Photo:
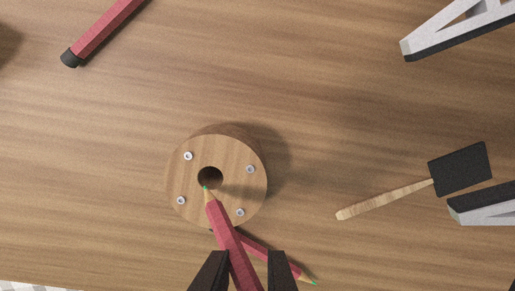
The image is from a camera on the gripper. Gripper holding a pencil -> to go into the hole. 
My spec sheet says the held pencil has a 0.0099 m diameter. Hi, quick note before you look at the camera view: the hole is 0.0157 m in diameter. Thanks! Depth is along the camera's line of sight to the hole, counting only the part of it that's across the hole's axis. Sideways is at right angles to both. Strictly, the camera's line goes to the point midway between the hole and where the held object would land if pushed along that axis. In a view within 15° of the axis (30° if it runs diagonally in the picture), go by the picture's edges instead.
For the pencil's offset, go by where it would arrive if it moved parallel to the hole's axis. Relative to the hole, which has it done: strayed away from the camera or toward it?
away

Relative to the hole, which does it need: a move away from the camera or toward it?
toward

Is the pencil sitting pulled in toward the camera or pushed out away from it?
Pushed out away from the camera, 5.8 mm.

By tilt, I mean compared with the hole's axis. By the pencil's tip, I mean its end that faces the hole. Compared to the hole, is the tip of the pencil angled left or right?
Left.

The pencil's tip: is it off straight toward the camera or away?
Toward, by 1.7°.

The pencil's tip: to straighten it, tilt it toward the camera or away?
Away, by 1.7°.

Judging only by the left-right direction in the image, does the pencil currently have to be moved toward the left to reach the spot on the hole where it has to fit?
No

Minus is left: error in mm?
-1.3 mm
